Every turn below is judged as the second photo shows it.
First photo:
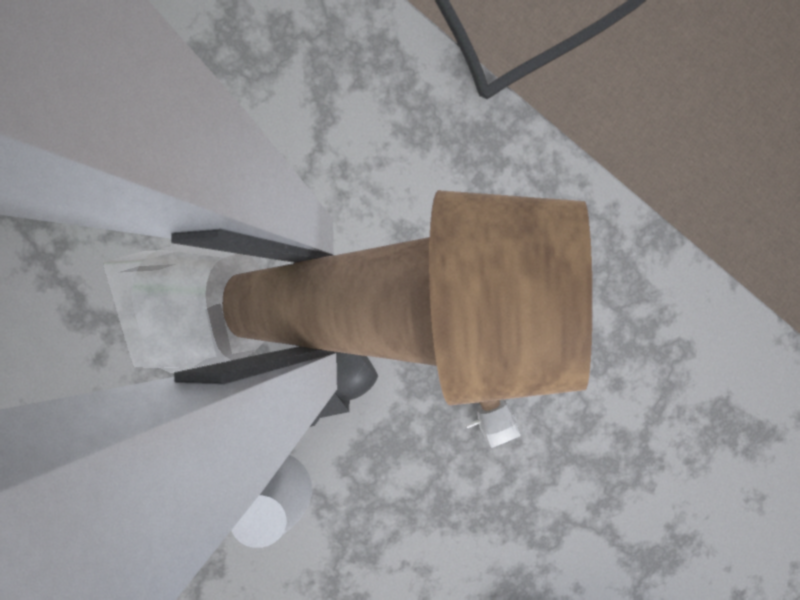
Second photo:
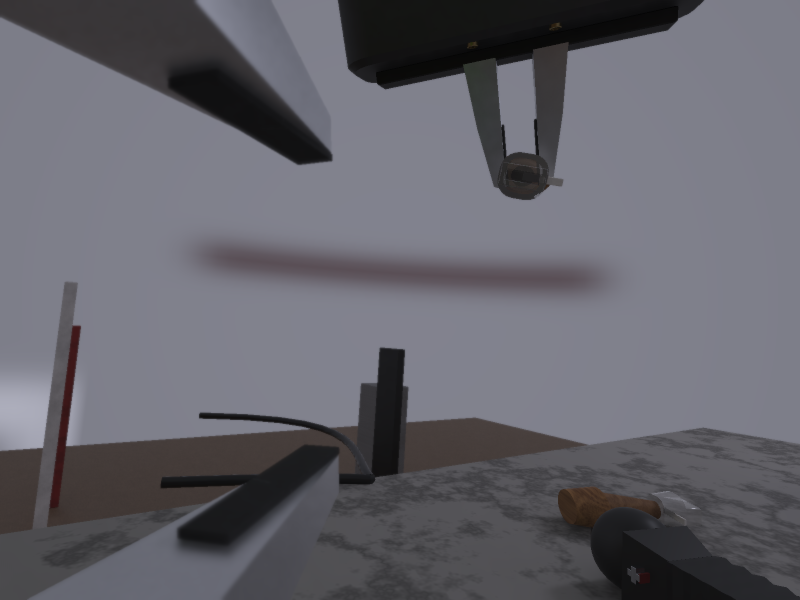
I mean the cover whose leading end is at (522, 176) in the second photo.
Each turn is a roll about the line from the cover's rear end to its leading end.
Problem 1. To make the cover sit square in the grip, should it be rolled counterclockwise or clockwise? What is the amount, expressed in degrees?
17° counterclockwise

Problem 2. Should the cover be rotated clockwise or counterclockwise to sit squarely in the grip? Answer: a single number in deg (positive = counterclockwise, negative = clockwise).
17
